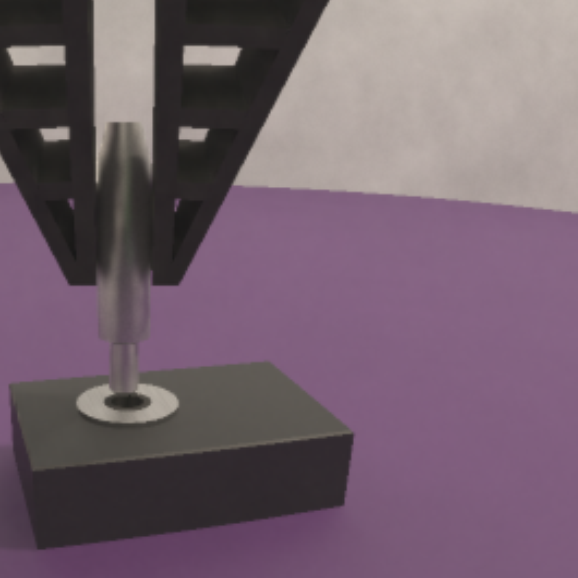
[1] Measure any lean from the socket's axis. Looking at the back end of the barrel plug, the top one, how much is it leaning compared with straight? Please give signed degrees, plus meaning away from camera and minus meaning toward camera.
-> +2°
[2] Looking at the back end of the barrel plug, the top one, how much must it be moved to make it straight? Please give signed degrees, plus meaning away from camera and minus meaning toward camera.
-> -2°
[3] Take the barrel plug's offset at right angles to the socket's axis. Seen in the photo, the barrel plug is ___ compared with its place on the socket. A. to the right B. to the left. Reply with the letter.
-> B
